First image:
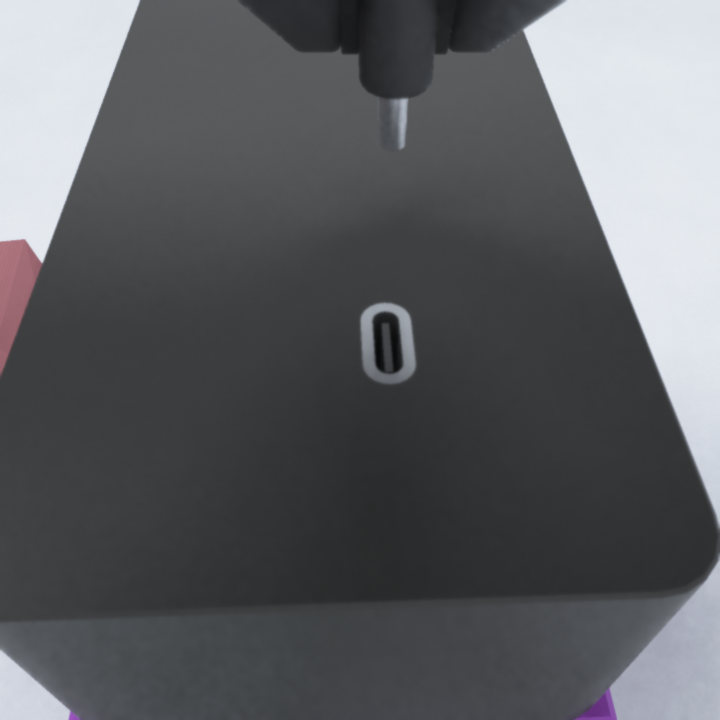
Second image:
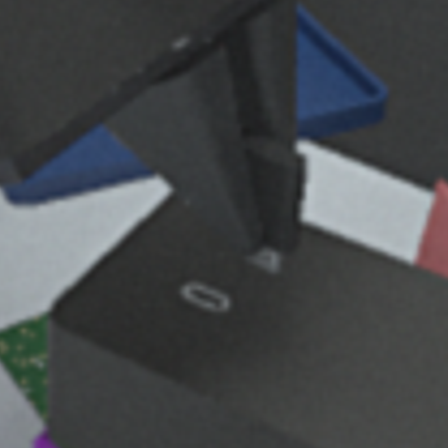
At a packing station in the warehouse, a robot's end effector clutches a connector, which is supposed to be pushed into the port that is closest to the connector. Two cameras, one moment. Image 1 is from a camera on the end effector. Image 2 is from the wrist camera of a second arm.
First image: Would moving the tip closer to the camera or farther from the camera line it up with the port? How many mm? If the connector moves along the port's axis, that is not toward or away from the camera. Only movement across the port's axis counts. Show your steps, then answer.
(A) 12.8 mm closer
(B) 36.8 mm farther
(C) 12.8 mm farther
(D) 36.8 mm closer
The first image: tip at (391, 128), port at (387, 341)
The second image: tip at (262, 264), port at (205, 297)
Let g be the gap along the axis, d the offset away from the first image's camera, and s the offset to the right in the first image
s ≈ -0.5 mm
In the first image it looks 20.7 mm out along the axis: 0.67 g + 0.75 d = 20.7
In the second image it looks 8.2 mm out along the axis: 0.75 g - 0.35 d - 0.56 s = 8.2
Solving: g = 16.5 mm, d = 12.8 mm
Final answer: A
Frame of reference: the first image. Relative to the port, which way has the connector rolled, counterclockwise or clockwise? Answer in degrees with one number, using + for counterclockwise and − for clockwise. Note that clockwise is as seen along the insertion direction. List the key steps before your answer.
Across its tip, its midline runs from (378, 128) to (404, 128)
Matched to the port, that would run from (378, 128) to (404, 127)
So it's rolled about 2° clockwise
Final answer: -2
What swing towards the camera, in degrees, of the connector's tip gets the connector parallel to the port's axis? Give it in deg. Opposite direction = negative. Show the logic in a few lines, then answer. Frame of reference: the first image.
If it were straight, the connector would be seen about 58° from end-on
It's seen about 58° from end-on
Its back end leans 58 - 58 = 0°
Final answer: 0
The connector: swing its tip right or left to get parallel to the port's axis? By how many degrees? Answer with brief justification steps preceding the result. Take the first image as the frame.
Tip at (391, 128)
10 mm back along its center line: (395, 24)
If it were straight, that would be at (395, 24)
The difference has a component of 0.0 px left
At about 11.59 px/mm, that's 0.0 / 11.59 = 0.0 mm
Its back end leans asin(0.0 / 10) = 0° that way
Final answer: 0°
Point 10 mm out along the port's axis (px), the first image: (390, 269)
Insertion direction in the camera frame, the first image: [0.00, 0.65, 0.76]
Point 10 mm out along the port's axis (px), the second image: (209, 263)
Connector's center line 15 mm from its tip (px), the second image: (268, 209)
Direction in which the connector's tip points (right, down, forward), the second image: [-0.04, 0.80, 0.60]
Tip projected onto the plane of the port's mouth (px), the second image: (255, 321)
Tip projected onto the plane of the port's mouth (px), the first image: (386, 257)
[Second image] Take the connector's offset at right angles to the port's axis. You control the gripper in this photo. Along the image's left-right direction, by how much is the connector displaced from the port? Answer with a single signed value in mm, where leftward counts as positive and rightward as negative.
-11.4 mm
